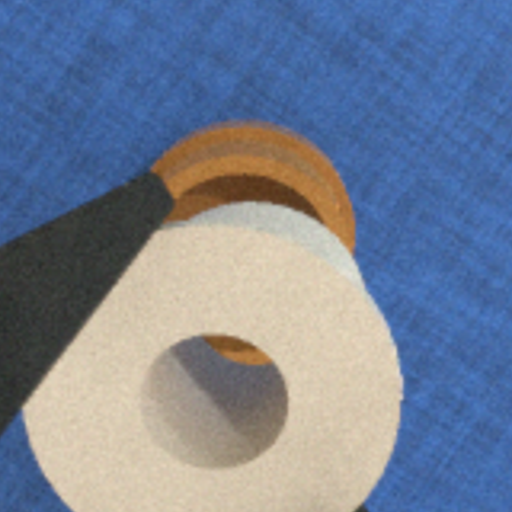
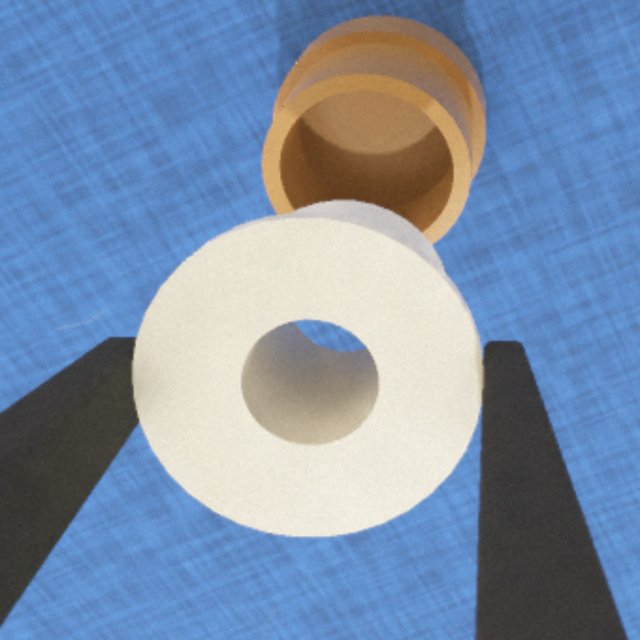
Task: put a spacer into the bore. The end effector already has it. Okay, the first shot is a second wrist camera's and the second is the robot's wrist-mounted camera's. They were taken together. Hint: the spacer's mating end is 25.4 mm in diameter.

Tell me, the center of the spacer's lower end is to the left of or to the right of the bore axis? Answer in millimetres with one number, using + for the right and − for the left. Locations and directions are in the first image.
2
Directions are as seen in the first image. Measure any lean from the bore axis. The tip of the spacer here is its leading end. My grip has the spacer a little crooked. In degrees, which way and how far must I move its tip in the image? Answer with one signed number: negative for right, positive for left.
9°
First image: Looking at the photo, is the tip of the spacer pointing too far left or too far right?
It's pointing too far right.
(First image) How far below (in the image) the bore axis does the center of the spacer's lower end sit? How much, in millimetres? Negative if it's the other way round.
-3
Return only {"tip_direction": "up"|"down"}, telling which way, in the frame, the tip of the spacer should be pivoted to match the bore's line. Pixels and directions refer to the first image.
{"tip_direction": "down"}
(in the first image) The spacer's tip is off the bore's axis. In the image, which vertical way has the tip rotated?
Up
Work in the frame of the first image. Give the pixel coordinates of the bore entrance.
(240, 263)
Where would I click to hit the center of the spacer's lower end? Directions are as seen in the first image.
(254, 309)
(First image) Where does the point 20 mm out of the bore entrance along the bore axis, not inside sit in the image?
(236, 303)
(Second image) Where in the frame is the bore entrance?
(367, 172)
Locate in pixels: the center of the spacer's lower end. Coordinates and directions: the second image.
(345, 300)
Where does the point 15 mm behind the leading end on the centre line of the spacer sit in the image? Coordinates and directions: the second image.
(324, 350)
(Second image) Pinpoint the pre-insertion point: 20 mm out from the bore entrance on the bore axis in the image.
(348, 231)
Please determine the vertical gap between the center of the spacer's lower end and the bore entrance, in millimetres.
32
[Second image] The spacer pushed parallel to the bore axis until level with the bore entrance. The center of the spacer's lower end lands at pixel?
(376, 192)
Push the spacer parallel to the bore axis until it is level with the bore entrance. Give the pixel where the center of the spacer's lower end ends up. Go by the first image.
(257, 244)
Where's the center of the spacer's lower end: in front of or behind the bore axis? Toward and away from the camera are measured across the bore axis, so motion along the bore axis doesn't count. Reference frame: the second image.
Behind
